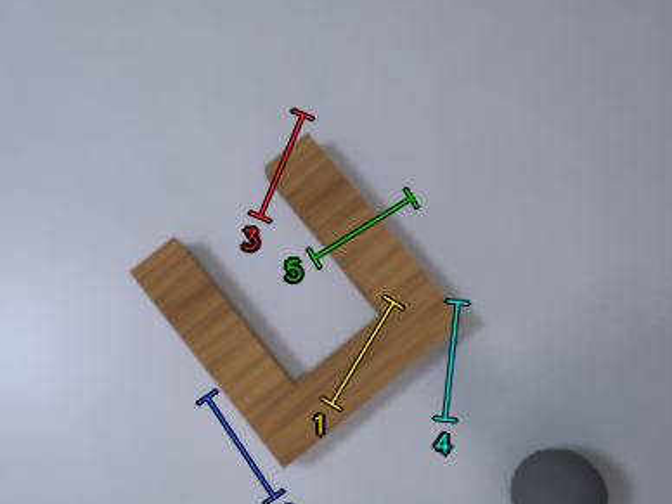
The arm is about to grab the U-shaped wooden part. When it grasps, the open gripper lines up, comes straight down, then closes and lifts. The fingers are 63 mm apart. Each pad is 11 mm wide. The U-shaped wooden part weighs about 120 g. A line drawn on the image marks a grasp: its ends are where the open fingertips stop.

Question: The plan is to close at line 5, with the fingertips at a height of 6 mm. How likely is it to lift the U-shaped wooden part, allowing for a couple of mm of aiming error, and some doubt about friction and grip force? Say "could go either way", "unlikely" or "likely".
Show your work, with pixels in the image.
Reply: Open fingertips: (314, 258) and (411, 198)
Way in: clear.
The fingers overlap it by 16 mm from their tips.
Width at the pads: 29 mm
Once gripped, the pads press on it head-on.
Weight: about 120 g
Center of mass: (307, 312), 48 mm horizontally from the middle of where it's gripped
The pads can hold that.
Answer: likely
